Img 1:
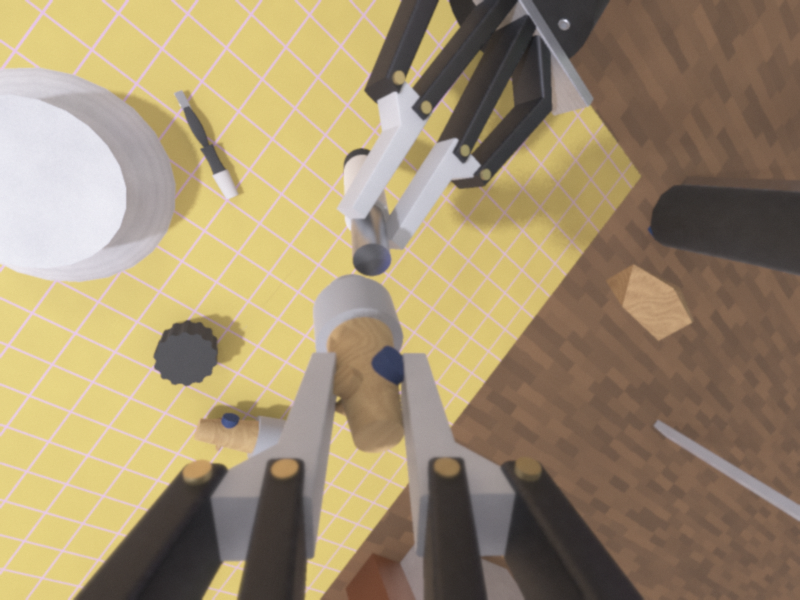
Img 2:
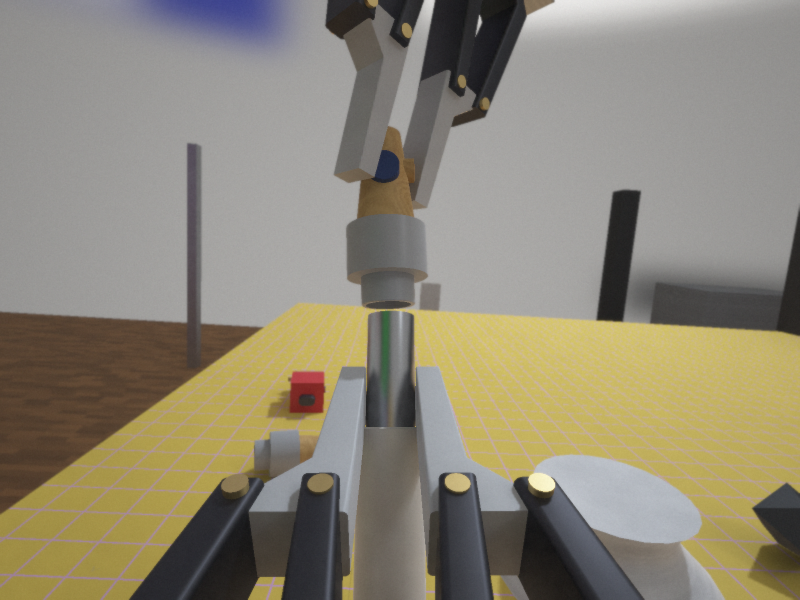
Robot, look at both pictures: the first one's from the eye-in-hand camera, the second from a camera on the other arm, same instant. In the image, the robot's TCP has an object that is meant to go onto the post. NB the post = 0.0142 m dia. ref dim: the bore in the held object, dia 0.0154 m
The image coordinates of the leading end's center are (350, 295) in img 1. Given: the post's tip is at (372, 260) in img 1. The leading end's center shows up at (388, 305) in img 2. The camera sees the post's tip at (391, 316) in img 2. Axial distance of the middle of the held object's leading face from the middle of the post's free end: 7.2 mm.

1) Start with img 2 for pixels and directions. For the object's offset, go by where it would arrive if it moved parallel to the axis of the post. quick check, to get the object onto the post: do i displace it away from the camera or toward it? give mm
toward the camera, 13 mm
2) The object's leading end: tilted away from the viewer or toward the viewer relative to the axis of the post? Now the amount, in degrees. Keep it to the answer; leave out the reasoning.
5 degrees away
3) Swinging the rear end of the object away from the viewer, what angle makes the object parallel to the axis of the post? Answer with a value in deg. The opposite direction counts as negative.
5
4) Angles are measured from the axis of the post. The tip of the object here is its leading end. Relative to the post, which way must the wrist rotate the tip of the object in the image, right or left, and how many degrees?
Left, 2 degrees
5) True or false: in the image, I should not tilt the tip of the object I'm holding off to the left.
False
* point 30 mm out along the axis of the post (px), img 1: (377, 312)
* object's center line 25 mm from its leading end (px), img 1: (359, 339)
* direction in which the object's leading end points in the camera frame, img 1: [-0.20, -0.57, 0.79]
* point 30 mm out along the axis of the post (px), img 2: (391, 226)
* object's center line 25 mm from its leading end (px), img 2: (386, 234)
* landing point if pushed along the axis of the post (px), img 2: (388, 325)
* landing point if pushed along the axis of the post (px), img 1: (350, 283)
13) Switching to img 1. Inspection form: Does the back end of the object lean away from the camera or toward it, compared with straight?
The back end leans 2° toward the camera.
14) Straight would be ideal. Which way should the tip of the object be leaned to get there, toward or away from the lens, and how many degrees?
Toward the lens, 2°
